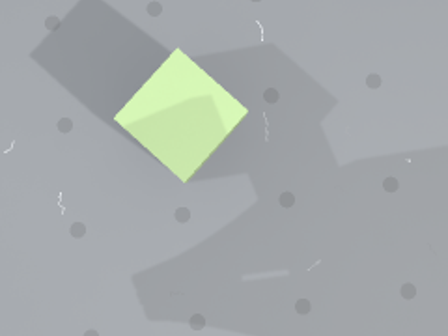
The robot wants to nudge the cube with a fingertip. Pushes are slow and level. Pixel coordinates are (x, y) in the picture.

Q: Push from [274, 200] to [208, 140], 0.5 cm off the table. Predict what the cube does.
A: It slides along with almost no turn.
